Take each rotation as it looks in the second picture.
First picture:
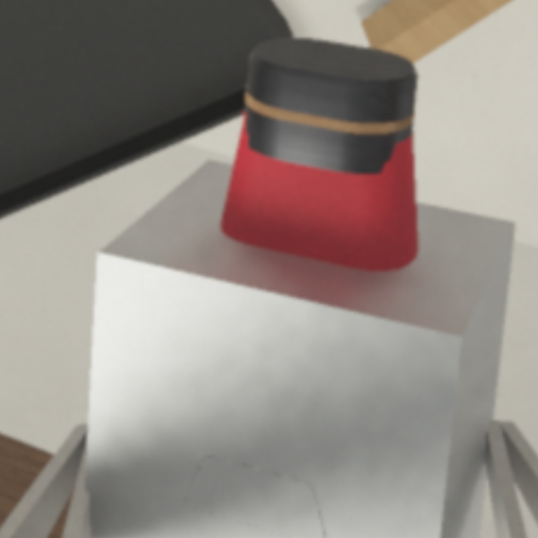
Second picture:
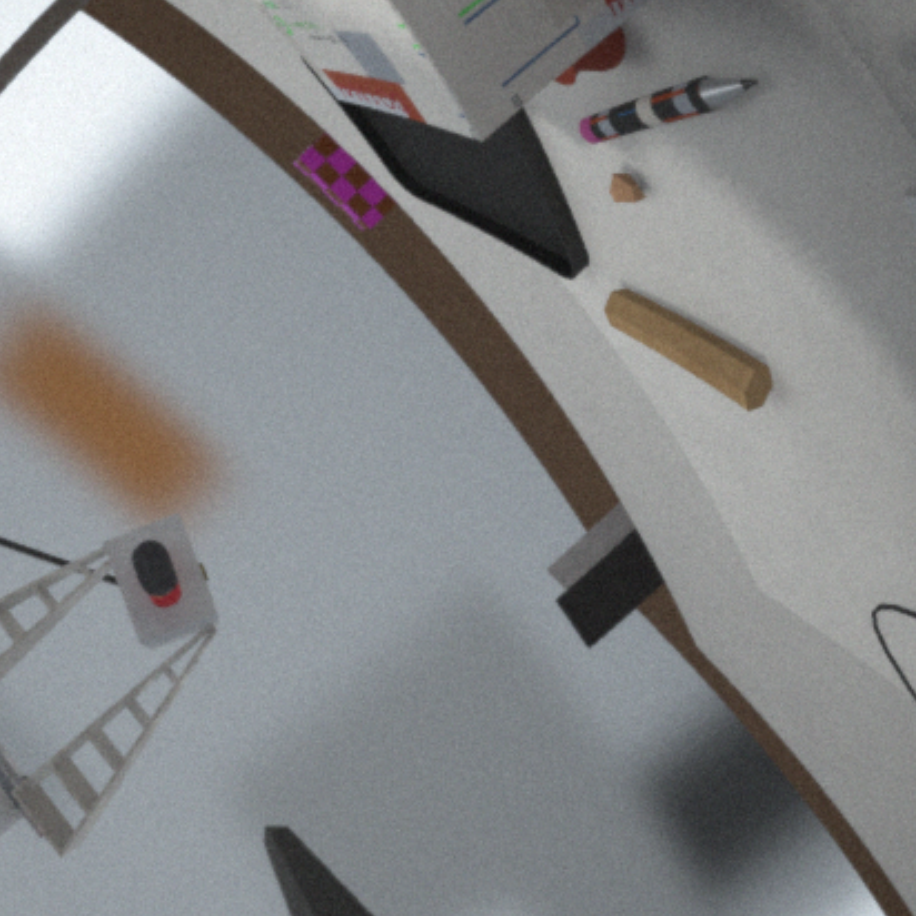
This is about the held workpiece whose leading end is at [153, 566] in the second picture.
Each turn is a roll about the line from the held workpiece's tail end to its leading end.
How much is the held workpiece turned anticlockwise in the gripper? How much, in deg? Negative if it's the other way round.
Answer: -19
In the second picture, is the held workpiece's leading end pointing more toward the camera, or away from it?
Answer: toward
